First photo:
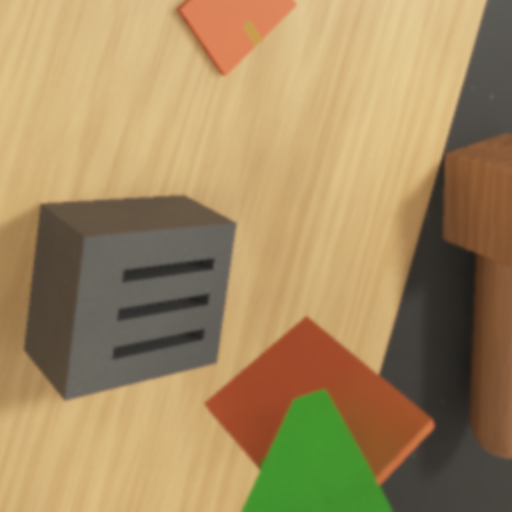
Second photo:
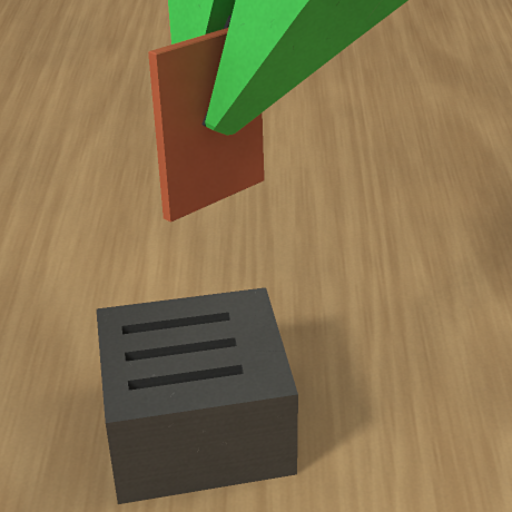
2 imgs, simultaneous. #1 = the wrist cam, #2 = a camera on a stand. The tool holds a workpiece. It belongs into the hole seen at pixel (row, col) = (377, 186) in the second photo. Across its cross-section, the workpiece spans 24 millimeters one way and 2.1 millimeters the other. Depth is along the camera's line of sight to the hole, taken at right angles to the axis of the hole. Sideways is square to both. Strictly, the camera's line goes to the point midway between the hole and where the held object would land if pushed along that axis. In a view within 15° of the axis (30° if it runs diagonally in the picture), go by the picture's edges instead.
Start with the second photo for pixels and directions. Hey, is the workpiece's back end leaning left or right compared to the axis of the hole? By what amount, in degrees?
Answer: 0°

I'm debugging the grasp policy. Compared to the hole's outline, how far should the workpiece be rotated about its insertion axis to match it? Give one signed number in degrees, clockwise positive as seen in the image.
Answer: 34°

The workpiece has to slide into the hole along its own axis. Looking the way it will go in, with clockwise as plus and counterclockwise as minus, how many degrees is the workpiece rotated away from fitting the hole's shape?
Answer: -34°

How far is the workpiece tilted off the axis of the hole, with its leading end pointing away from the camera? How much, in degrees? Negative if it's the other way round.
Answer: -7

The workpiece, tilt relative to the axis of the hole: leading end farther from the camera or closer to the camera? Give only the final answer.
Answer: Closer

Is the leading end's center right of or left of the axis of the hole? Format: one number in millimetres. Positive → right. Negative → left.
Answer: 8.3

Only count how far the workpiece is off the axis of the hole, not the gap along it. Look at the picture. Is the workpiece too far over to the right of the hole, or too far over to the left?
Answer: right

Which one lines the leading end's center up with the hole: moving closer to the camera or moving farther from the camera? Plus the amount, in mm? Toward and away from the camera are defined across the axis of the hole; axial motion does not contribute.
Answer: 0.1 mm closer
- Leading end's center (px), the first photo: (258, 360)
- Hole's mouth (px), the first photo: (170, 269)
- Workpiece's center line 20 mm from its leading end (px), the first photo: (329, 429)
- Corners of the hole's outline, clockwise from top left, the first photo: (123, 269), (214, 258), (213, 269), (121, 282)
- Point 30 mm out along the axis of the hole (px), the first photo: (244, 321)
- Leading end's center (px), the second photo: (215, 199)
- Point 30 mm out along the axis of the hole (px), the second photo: (177, 267)
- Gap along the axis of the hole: 45.7 mm
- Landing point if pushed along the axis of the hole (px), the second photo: (224, 373)
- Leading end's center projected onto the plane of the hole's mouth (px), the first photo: (139, 271)

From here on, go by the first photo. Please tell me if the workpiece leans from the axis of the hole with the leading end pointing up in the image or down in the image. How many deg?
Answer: 6° up

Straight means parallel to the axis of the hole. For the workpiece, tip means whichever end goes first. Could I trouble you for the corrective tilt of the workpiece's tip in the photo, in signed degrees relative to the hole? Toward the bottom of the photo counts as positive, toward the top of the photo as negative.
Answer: +6°

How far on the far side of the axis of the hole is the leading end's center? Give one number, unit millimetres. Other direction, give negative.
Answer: -7.1
